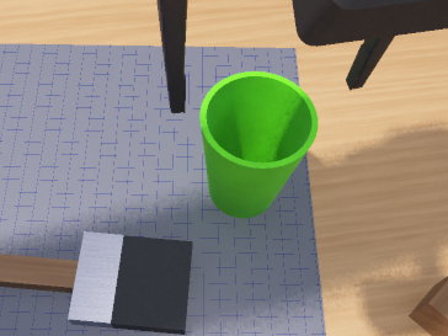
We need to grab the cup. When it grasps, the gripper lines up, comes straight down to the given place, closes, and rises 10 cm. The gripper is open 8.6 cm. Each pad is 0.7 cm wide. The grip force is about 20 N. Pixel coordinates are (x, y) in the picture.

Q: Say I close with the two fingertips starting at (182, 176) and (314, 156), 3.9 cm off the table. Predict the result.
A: It's held firmly, and lifts cleanly.
